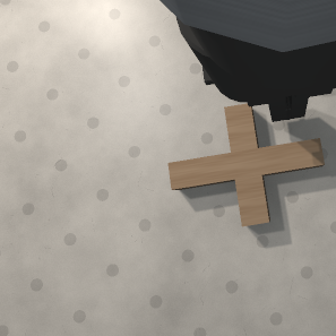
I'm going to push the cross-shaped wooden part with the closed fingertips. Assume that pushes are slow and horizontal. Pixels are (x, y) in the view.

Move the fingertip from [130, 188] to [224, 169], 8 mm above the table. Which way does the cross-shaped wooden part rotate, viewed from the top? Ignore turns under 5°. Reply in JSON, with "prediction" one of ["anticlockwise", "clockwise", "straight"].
{"prediction": "straight"}
